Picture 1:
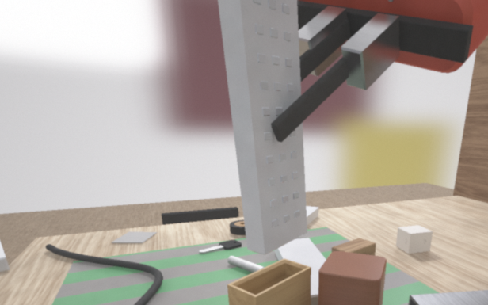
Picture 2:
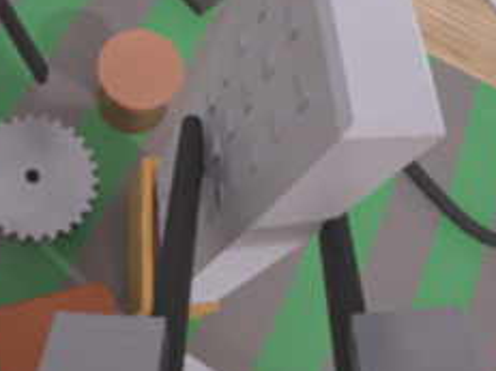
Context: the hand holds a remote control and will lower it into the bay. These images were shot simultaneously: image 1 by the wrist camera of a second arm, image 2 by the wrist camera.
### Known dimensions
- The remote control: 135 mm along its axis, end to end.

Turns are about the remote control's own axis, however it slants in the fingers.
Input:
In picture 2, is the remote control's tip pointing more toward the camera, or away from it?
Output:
Away

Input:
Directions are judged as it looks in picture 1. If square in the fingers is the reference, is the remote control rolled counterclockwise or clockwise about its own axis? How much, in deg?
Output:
Counterclockwise, 5°

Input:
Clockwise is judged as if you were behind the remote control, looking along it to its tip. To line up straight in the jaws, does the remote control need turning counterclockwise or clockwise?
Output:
Clockwise

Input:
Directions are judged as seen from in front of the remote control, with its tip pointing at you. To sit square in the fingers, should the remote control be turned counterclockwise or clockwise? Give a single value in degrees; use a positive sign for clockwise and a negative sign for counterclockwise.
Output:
-5

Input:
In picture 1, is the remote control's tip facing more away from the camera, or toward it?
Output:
Away
